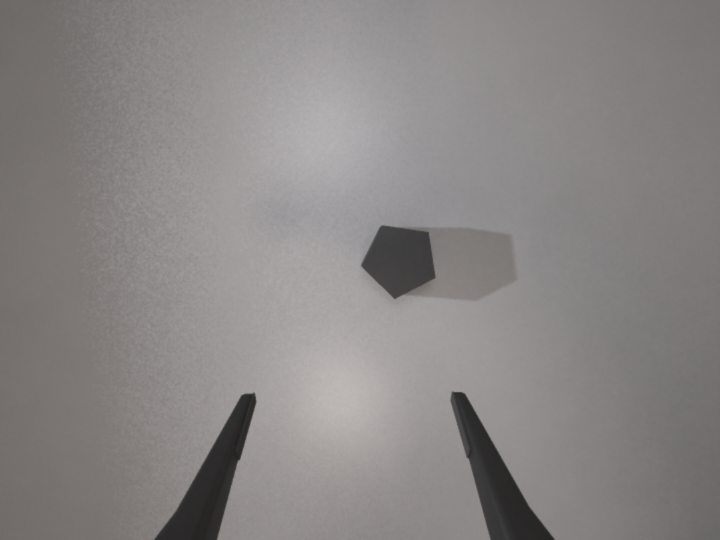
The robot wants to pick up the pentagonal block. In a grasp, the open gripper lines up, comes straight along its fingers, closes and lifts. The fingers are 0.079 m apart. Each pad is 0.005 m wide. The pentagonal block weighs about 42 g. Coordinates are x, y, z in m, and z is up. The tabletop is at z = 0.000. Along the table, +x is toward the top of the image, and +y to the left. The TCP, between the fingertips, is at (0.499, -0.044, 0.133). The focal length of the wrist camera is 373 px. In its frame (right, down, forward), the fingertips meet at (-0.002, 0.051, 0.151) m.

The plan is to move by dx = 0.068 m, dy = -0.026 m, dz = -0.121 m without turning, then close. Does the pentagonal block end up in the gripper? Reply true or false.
true

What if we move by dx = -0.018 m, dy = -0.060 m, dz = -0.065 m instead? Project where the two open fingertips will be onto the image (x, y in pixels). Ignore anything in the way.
(388, 379) and (522, 378)

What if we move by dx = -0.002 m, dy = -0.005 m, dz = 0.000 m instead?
(268, 401) and (462, 400)

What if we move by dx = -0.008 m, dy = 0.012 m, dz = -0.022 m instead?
(242, 394) and (413, 393)

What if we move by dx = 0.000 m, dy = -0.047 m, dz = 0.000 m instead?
(373, 396) and (566, 394)
